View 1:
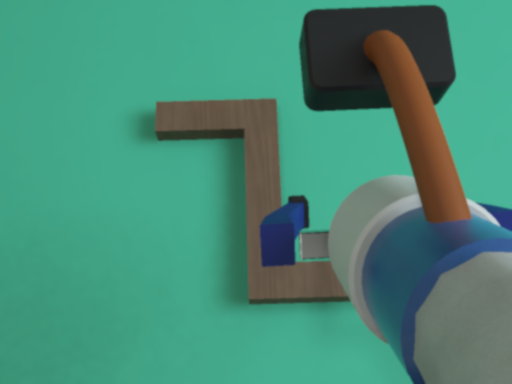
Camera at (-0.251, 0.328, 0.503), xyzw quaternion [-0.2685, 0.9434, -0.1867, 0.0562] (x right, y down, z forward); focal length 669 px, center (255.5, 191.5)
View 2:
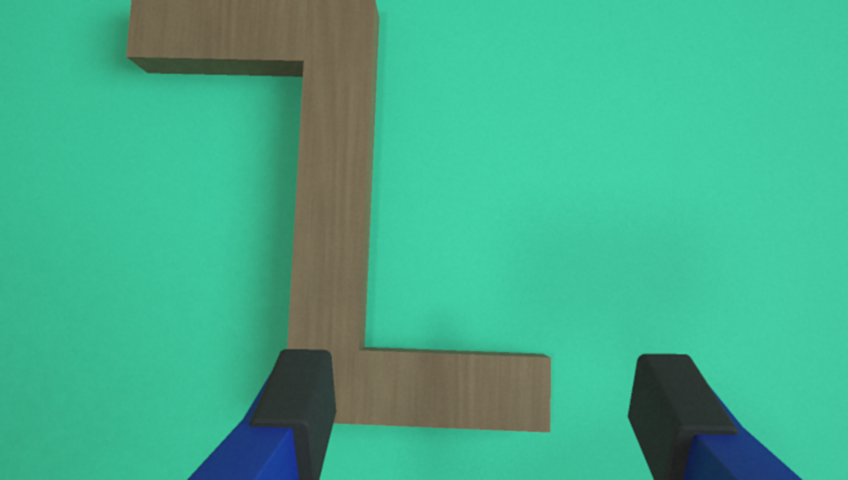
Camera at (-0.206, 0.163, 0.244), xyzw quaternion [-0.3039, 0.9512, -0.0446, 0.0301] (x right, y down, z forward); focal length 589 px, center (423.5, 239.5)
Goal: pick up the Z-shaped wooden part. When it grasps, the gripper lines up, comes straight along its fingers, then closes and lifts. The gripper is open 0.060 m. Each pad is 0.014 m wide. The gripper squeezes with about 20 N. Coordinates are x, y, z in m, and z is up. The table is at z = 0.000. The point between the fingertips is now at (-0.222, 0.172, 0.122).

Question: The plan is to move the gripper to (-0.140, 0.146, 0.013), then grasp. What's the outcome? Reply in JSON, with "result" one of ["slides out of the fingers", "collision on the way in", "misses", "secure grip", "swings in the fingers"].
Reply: {"result": "secure grip"}

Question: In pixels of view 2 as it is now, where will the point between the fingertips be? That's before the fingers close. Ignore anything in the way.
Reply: (332, 170)
